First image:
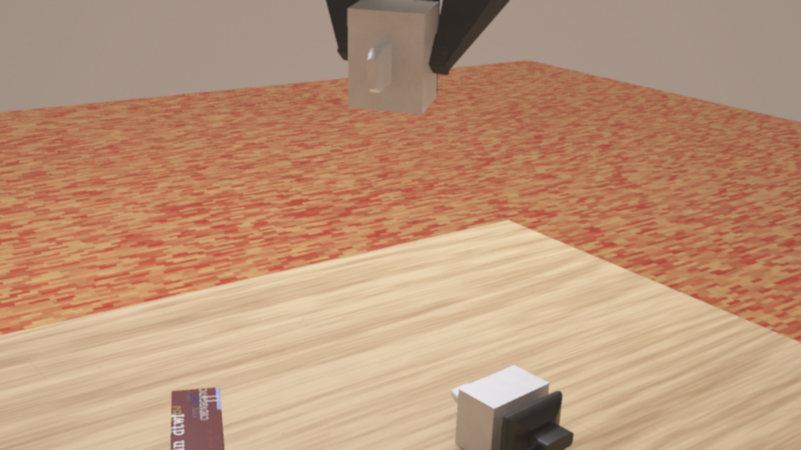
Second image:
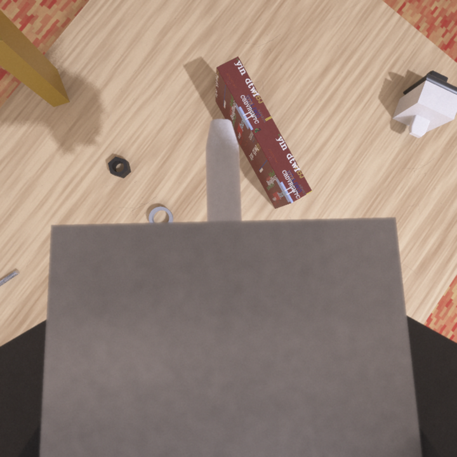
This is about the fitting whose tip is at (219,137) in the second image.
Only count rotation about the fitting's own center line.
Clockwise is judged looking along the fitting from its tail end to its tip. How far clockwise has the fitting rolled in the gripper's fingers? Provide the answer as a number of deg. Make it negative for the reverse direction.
+3
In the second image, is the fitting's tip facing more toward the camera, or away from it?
Away
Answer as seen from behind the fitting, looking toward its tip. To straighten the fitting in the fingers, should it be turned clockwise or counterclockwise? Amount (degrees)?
Counterclockwise, 3 deg
